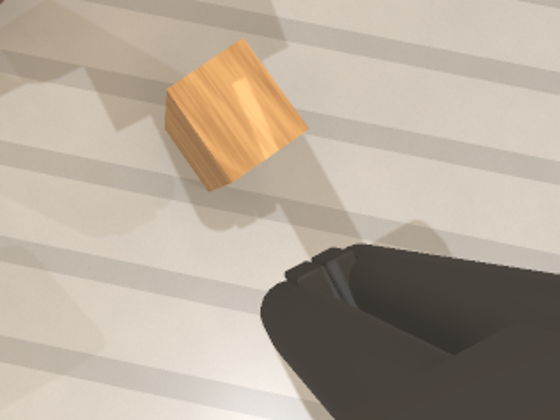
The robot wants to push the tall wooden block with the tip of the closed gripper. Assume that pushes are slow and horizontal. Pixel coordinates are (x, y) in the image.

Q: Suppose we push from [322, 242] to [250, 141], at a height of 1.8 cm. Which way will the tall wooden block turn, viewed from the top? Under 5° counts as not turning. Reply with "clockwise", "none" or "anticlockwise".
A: anticlockwise
